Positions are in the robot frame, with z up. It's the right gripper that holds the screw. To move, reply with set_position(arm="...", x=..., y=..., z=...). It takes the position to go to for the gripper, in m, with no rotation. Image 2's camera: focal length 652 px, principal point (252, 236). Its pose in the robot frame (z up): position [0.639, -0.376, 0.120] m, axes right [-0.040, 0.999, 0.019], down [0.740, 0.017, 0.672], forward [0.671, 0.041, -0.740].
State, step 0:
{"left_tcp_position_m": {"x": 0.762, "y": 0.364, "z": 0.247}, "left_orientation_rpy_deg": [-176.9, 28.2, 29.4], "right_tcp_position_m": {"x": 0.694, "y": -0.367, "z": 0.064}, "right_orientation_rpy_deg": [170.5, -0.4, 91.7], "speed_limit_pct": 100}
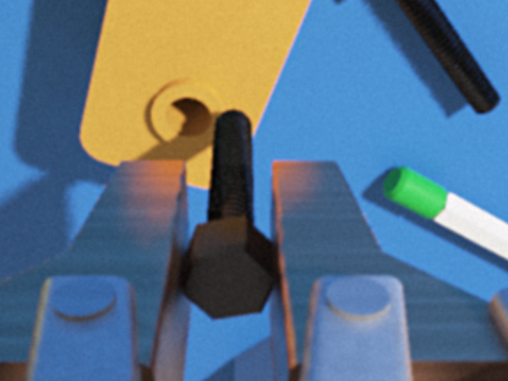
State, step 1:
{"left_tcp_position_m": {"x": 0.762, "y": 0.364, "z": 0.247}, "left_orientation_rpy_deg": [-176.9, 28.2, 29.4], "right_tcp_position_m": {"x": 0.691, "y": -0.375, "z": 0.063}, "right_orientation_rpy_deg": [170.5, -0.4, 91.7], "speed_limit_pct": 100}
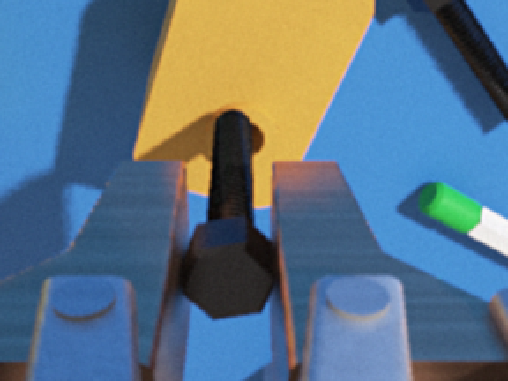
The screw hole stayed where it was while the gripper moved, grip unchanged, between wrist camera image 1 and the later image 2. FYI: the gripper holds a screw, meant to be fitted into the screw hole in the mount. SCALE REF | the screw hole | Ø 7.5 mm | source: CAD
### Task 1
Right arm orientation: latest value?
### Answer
[170.5, -0.4, 91.7]
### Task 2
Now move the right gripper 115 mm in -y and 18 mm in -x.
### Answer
set_position(arm="right", x=0.673, y=-0.490, z=0.063)
